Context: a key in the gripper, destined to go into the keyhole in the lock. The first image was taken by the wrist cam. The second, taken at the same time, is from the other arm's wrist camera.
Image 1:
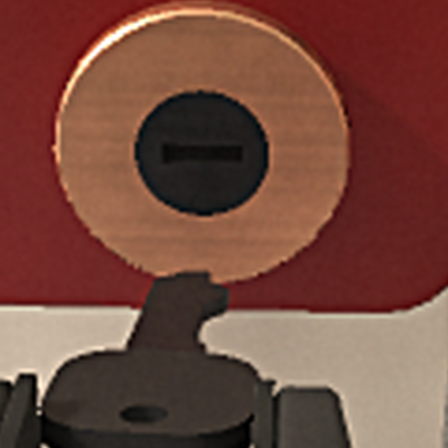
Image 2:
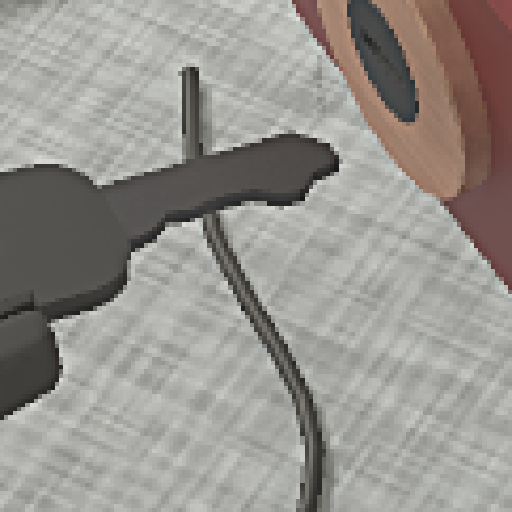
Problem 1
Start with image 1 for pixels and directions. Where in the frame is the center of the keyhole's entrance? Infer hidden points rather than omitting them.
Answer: [202, 154]

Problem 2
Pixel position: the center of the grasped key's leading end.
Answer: [198, 279]

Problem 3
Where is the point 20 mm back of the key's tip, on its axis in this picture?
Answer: [173, 347]

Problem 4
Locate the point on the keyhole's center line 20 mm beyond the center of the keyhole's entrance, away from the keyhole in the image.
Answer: [190, 236]

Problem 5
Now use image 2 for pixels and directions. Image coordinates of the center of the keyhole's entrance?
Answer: [382, 58]

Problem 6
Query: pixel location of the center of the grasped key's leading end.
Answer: [333, 157]

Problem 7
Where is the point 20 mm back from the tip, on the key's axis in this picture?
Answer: [153, 209]

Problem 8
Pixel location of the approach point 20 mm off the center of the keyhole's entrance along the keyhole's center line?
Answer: [205, 137]

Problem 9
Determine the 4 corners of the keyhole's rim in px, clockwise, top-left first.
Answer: [361, 24], [403, 77], [404, 92], [362, 39]

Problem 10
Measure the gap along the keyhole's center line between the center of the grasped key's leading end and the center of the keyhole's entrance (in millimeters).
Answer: 6

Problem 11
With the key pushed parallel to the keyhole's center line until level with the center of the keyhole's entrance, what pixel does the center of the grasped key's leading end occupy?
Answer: [387, 133]

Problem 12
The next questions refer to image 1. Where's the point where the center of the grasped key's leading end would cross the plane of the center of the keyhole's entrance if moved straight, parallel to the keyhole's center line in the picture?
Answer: [201, 253]

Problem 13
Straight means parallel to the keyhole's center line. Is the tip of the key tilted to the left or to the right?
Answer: The tip is tilted to the right.

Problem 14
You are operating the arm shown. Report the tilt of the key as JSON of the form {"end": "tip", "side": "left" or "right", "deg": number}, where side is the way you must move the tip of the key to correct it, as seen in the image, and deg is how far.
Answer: {"end": "tip", "side": "left", "deg": 4}

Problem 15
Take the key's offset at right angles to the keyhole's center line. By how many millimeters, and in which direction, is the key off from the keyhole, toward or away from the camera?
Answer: 12 mm away from the camera

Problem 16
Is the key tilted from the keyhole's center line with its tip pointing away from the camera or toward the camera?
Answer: away

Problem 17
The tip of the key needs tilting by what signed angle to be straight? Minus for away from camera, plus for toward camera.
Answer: +8°

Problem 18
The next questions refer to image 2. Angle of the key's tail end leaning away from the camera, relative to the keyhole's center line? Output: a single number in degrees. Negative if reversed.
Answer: -5

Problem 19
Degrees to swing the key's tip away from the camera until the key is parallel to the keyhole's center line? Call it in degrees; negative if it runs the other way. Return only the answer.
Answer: -5
